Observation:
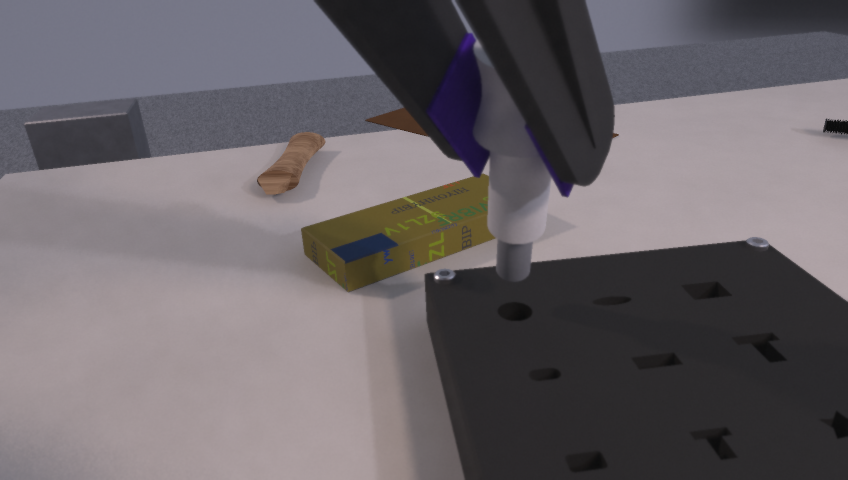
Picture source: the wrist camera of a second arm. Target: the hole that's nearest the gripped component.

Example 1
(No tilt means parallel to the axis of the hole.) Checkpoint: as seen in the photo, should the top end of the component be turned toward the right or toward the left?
left
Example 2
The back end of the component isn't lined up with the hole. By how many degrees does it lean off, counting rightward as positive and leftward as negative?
+2°
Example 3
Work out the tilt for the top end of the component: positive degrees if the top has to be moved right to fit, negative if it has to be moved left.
-2°
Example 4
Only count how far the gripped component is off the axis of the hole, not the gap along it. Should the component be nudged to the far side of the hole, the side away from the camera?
No
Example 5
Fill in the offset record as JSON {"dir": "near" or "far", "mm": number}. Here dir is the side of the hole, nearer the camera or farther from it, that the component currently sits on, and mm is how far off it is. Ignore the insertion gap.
{"dir": "far", "mm": 3.7}
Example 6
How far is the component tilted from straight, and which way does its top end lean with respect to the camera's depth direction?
16 degrees, top end toward the camera
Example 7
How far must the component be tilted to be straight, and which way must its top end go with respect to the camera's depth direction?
16 degrees, top end away from the camera
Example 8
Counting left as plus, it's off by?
0.8 mm
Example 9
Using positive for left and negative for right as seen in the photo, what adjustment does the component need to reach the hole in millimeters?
-0.8 mm
